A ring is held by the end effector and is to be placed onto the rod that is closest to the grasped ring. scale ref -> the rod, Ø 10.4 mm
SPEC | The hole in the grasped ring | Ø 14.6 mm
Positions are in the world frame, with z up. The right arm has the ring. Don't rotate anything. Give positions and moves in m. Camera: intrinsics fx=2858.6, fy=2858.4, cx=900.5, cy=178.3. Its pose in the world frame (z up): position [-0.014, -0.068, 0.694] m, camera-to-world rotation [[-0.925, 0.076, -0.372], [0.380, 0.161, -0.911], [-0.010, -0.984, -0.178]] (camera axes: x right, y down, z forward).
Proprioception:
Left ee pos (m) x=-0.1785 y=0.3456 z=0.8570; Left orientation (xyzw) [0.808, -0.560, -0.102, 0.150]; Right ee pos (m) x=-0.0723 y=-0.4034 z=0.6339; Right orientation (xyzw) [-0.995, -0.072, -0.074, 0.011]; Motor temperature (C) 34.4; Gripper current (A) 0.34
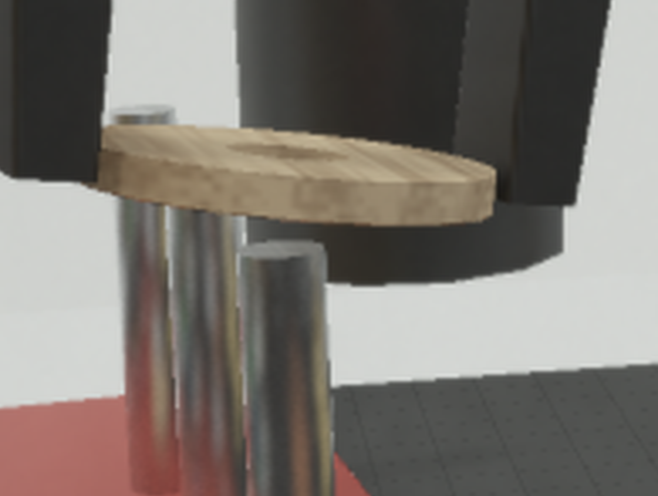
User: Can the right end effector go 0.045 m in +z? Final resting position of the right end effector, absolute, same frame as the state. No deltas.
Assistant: x=-0.0723 y=-0.4034 z=0.6789
